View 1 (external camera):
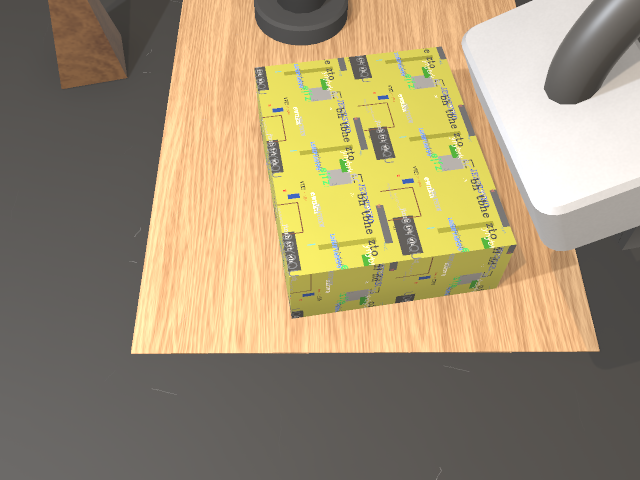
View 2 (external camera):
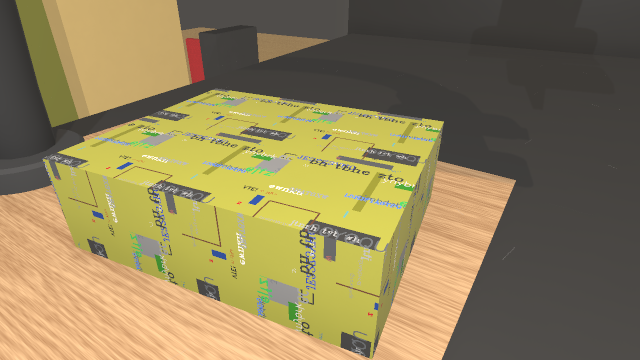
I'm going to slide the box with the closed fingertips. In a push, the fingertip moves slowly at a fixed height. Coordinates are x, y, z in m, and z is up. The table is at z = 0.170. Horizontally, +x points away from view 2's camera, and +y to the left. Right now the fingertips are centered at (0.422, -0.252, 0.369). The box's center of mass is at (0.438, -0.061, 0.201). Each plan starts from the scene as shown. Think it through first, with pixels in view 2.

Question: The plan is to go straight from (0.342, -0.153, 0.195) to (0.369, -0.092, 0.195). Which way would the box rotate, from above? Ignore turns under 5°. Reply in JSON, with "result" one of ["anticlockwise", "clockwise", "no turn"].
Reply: Center of mass: (269, 181)
Path: (449, 297) to (314, 257)
Looking along the push, its line passes 0.051 m left of the center of mass.
Pushing on the left turns it clockwise.
Answer: {"result": "clockwise"}

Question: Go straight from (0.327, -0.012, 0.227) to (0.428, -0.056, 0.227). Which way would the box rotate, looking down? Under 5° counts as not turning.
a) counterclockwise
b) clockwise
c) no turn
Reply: Center of mass: (269, 181)
Path: (96, 265) to (256, 151)
The line of the push goes through the center of mass.
That leaves almost no lever to turn it.
Answer: c

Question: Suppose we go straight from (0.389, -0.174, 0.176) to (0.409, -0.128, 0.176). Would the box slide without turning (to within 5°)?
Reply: Center of mass: (269, 181)
Path: (456, 261) to (373, 239)
The line of the push goes through the center of mass.
That leaves almost no lever to turn it.
Answer: Yes
